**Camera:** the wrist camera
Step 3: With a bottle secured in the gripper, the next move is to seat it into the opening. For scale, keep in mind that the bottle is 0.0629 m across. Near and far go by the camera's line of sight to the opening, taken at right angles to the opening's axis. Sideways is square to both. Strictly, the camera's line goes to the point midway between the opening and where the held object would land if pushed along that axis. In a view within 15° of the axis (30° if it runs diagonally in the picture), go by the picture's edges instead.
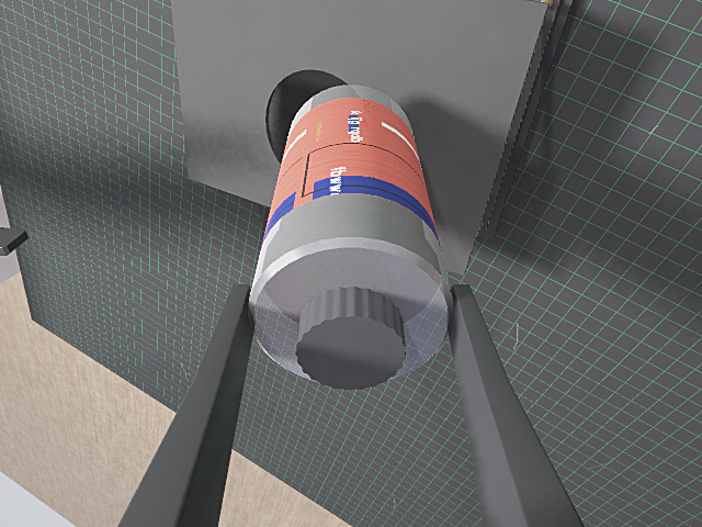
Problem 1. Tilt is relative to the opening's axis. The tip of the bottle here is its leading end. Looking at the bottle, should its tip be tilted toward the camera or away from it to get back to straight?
toward

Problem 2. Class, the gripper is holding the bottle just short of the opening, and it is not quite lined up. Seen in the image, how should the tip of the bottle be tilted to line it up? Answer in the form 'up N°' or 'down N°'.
down 19°

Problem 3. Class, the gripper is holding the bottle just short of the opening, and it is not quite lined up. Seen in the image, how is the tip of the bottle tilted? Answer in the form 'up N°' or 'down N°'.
up 19°

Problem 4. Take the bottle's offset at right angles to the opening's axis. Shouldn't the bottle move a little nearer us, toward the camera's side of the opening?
No

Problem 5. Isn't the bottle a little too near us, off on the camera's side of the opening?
Yes

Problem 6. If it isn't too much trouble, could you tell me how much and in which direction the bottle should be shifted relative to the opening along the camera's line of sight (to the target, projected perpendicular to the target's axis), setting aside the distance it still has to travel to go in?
31.0 mm away from the camera
